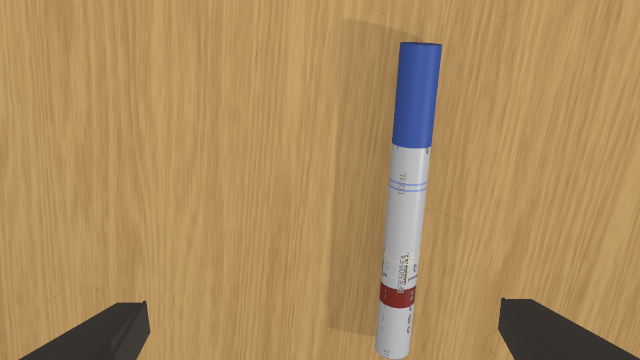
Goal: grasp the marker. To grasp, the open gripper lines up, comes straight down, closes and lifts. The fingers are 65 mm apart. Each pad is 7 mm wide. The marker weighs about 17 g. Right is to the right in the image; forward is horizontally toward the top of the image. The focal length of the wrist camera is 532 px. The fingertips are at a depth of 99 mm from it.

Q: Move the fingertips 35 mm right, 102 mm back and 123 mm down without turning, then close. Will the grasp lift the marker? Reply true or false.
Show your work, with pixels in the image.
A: Open fingertips: (327, 357) and (467, 355)
Their height above the table: 13 mm
Way in: clear.
The fingers overlap it by 3 mm from their tips.
They meet a corner or a slope.
That's too steep for friction to hold.
Answer: false

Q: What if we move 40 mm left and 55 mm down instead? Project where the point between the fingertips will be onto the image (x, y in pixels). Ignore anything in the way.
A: (182, 206)

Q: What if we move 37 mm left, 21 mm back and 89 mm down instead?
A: (218, 225)

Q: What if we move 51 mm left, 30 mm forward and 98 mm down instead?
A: (172, 77)

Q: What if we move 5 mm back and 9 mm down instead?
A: (323, 309)

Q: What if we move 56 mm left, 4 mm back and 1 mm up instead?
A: (22, 337)

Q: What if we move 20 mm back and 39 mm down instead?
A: (322, 298)
